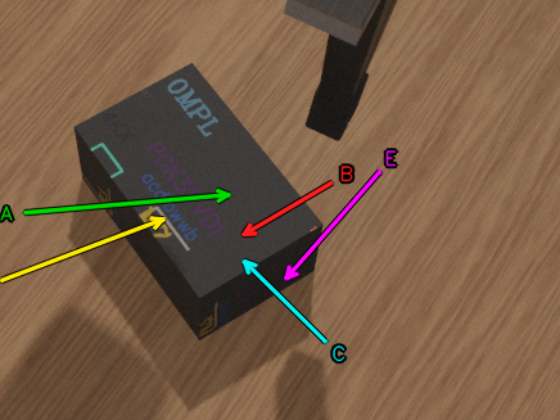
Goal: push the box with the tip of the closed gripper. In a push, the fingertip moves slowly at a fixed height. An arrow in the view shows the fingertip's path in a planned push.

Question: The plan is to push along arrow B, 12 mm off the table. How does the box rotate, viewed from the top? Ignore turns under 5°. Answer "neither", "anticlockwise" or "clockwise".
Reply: clockwise
